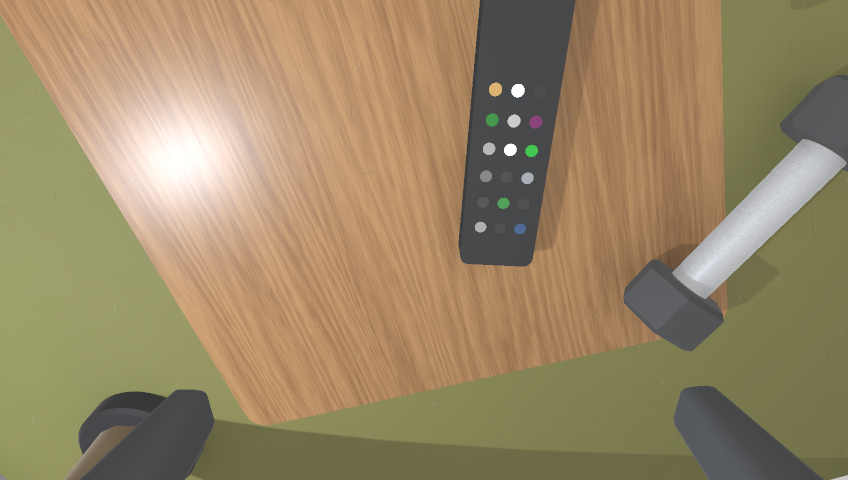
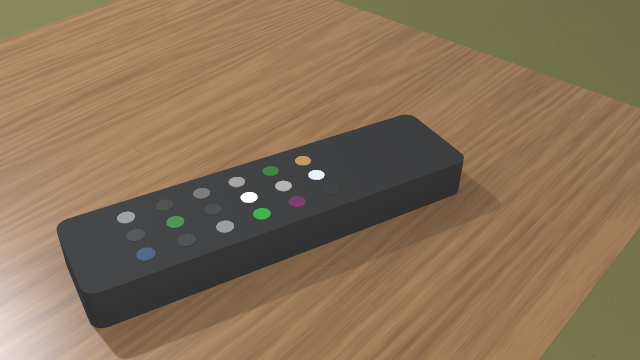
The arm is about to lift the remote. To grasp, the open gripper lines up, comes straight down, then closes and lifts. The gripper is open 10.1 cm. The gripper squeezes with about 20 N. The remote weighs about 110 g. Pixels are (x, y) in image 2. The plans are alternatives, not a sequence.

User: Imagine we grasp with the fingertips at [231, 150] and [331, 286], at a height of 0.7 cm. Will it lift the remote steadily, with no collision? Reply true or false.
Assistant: true

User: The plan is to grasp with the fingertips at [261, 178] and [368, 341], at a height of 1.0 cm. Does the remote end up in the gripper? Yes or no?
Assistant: No

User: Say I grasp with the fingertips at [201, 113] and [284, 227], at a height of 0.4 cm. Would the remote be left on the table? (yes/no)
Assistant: yes

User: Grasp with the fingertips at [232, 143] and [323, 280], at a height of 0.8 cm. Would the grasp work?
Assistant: Yes.

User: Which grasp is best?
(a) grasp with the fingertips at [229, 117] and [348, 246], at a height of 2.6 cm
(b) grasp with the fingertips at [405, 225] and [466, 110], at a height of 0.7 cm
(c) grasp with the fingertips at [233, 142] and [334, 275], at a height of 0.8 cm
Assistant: (c)

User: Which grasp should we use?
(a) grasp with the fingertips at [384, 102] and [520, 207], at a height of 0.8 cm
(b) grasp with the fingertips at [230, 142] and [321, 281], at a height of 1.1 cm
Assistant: (b)

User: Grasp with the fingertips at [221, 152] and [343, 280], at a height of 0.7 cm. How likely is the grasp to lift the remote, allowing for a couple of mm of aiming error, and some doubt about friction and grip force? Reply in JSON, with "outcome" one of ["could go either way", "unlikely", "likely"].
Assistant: {"outcome": "likely"}

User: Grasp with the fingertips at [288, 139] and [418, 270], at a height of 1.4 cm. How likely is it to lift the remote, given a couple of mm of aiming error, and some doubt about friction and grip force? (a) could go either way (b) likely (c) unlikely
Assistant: a
